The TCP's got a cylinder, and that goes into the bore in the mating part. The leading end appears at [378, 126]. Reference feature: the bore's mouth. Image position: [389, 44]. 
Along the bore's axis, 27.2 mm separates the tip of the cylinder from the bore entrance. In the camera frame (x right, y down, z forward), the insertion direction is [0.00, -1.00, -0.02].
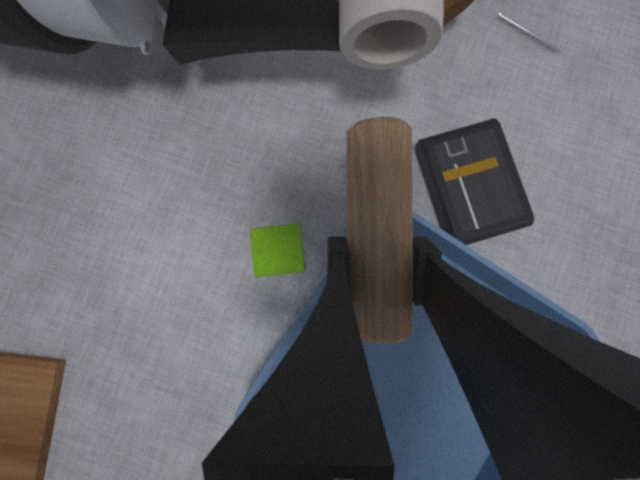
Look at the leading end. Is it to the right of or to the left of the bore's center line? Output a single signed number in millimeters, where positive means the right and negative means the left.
-3.6
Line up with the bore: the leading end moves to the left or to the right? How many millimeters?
Right, 3.6 mm
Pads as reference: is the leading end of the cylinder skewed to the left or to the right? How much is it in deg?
Left, 0.9°
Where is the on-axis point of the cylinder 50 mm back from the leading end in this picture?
[379, 275]
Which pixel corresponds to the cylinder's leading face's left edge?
[352, 128]
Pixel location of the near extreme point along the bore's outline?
[390, 20]
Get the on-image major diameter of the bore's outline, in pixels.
74 px
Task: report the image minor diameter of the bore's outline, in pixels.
42 px
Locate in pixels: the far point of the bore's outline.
[389, 63]
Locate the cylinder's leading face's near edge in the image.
[378, 116]
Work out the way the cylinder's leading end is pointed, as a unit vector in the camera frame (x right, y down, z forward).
[-0.01, -1.00, -0.02]
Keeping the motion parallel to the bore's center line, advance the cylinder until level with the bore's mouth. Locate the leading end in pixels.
[378, 44]
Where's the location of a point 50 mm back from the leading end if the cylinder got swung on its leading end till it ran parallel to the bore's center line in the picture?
[378, 275]
